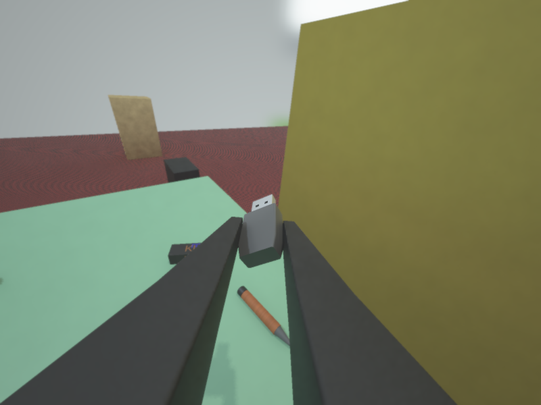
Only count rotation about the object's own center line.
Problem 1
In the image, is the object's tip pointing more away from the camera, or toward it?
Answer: Away

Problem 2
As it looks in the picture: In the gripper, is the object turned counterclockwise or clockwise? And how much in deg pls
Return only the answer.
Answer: Counterclockwise, 31 degrees
